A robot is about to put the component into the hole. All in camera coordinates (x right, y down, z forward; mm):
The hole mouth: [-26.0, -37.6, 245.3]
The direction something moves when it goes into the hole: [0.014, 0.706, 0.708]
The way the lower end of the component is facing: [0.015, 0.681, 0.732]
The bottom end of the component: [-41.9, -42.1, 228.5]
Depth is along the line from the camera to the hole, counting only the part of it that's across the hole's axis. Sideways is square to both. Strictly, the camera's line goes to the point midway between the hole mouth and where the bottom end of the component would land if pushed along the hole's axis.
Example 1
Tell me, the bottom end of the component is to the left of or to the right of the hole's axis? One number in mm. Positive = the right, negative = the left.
-17
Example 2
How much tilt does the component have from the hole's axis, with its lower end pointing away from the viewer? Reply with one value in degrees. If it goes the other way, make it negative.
+2
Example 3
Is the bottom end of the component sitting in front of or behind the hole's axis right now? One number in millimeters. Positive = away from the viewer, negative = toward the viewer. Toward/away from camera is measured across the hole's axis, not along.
-6
